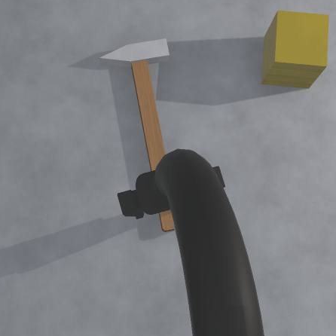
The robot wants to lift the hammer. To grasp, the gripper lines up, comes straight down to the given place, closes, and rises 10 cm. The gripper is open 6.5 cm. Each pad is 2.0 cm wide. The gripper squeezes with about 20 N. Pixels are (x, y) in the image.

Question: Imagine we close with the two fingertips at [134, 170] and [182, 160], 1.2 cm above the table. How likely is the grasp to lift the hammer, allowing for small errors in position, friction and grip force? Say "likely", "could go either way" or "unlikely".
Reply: could go either way
